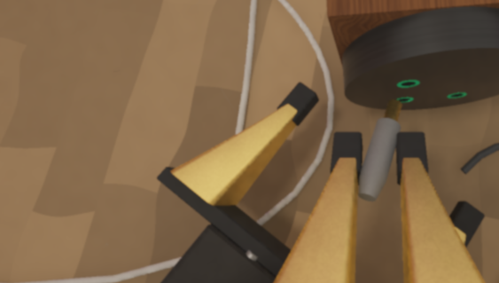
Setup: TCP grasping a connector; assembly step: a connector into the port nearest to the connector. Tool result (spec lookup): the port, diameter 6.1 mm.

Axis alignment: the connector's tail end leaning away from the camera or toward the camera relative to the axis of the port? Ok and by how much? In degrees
Toward, 24 degrees
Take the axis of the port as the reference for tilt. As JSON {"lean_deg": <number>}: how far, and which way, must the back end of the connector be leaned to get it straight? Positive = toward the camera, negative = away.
{"lean_deg": -24}
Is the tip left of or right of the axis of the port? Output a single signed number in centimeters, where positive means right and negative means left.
-0.58
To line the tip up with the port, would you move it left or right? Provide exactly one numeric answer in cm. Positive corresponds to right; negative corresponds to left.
0.58
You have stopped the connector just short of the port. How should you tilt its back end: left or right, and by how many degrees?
Right, 18°
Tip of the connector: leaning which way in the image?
Right
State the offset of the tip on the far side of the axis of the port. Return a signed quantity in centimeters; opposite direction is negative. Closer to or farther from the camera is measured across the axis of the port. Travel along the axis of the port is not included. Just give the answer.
-0.07
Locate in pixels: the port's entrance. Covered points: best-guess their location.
(408, 83)
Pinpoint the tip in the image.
(395, 102)
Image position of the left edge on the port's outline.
(400, 84)
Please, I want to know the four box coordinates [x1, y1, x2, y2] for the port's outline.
[400, 81, 415, 86]
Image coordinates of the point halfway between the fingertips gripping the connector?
(379, 139)
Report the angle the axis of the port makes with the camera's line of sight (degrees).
73 degrees
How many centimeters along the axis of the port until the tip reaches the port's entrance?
0.71 cm
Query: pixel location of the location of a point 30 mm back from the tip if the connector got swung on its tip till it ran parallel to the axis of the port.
(403, 180)
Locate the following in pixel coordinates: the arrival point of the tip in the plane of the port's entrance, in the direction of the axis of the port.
(393, 84)
